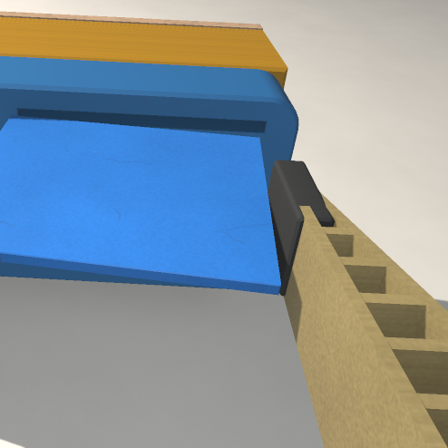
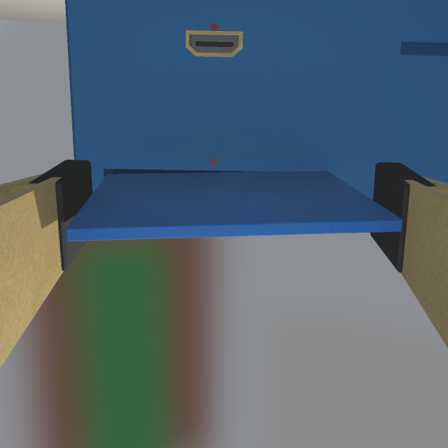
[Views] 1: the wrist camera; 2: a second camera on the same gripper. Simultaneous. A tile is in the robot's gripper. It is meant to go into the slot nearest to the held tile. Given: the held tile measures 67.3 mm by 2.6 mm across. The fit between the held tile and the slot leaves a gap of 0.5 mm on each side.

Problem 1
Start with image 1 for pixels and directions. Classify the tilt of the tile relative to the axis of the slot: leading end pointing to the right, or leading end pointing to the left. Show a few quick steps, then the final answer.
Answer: Leading end at (132, 129)
50 mm back along its center line: (99, 253)
If it were straight, that would be at (127, 246)
The difference has a component of 27.2 px to the left
At about 5.21 px/mm, that's 27.2 / 5.21 = 5.2 mm
Its back end leans asin(5.2 / 50) = 6° that way, so its leading end points to the right
Final answer: right
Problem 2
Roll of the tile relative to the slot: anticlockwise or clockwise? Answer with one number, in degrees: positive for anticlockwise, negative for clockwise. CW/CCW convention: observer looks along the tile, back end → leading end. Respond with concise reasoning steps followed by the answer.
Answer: Across its leading end, its midline runs from (12, 119) to (257, 141)
Matched to the slot, that would run from (12, 117) to (257, 142)
So it's rolled about 1° anticlockwise
Final answer: 1
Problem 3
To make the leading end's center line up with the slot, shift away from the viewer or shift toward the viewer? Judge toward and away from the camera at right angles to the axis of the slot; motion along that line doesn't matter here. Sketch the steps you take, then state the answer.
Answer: Image 1: leading end at (132, 129), slot at (141, 121)
Image 2: leading end at (220, 176), slot at (212, 176)
Let g be the gap along the axis, d the offset away from image 1's camera, and s the offset to the right in image 1
s ≈ -2.4 mm
In image 1 it looks 2.3 mm out along the axis: 0.43 g + 0.9 d + 0.02 s = 2.3
In image 2 it looks -0.4 mm out along the axis: 0.25 g - 0.95 d + 0.18 s = -0.4
Solving: g = 3.6 mm, d = 0.9 mm
Final answer: toward
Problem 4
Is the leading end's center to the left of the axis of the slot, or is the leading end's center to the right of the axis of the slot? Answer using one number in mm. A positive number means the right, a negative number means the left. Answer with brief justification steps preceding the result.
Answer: Leading end at (132, 129), slot at (141, 121)
Gap along the axis ≈ 3.7 mm
Pushed straight in, it lands at (132, 124)
Its miss has a component of 8.7 px to the left
Scale that way ≈ 3.62 px/mm
Offset = 8.7 / 3.62 = 2.4 mm
Final answer: -2.4
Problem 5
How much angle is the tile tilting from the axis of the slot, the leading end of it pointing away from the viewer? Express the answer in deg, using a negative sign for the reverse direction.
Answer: -3
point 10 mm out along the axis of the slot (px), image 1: (141, 137)
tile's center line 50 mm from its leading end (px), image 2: (238, 223)
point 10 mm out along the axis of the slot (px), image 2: (211, 184)
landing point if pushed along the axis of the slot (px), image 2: (220, 173)
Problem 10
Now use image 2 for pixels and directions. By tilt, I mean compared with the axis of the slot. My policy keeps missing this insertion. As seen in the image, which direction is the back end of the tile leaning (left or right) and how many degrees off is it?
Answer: Right, 6 degrees
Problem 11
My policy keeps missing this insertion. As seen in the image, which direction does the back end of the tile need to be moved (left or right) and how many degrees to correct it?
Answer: Left, 6 degrees
